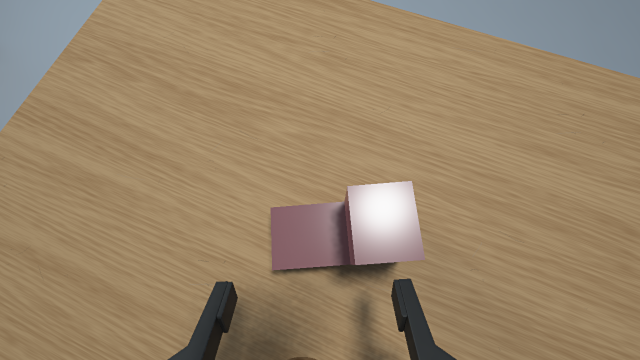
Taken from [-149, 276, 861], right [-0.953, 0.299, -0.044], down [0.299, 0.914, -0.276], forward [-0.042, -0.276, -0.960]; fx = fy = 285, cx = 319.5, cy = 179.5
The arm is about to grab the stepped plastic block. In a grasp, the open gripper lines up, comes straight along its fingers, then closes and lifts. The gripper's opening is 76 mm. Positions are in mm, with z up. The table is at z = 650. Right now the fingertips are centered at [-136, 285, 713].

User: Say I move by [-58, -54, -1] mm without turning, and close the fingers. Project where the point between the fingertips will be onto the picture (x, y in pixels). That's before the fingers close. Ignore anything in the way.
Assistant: [384, 154]

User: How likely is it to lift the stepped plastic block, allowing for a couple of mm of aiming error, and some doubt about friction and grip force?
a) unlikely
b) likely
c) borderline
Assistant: a
